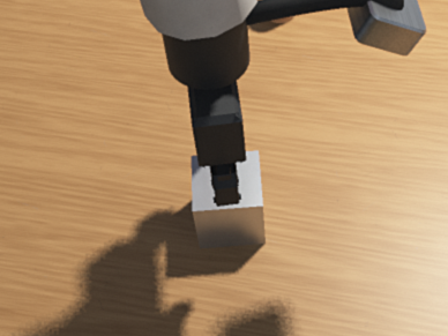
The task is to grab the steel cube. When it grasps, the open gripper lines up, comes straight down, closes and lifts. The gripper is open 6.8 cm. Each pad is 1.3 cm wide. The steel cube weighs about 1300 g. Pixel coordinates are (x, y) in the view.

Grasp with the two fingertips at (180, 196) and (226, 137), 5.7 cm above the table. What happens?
The fingers miss it, and close on air.
